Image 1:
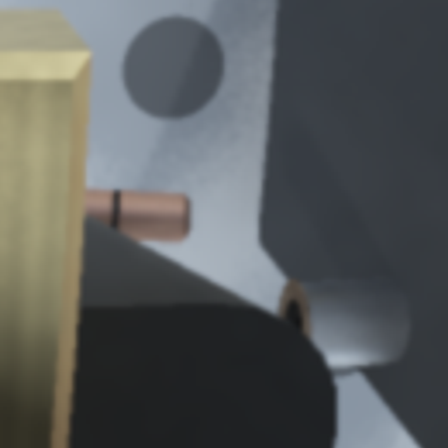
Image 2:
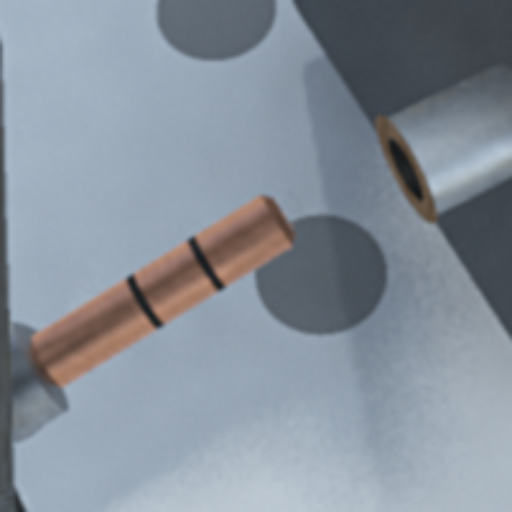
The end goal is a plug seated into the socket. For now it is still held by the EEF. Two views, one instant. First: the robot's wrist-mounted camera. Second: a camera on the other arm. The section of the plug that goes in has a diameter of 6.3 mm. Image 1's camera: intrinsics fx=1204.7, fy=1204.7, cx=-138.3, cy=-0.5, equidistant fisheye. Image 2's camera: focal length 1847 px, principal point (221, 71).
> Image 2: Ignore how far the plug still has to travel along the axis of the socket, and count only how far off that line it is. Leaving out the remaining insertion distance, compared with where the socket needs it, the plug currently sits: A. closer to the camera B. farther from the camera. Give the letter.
B
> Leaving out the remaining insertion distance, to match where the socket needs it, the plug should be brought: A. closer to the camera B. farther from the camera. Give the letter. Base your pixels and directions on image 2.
A
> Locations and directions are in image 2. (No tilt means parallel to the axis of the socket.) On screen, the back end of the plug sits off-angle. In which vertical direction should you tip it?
Up
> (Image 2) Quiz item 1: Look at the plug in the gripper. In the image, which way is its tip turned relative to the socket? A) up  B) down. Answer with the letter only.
A
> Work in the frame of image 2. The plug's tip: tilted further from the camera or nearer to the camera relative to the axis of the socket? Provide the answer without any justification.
Nearer
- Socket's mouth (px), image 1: (293, 327)
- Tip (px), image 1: (190, 218)
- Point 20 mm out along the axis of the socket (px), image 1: (130, 335)
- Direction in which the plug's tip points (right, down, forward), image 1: [0.98, 0.04, -0.21]
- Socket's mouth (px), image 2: (405, 169)
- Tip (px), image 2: (284, 215)
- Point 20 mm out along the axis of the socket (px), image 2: (220, 262)
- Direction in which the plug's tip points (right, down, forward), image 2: [0.85, -0.53, -0.02]
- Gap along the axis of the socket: 9.7 mm
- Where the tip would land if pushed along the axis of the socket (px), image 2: (365, 175)
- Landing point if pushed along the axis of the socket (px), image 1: (262, 215)
